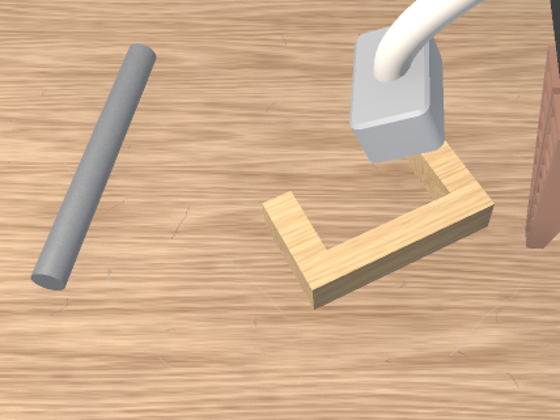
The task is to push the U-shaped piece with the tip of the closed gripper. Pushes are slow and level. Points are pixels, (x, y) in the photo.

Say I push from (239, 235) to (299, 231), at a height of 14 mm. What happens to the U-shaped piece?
It slides along with almost no turn.
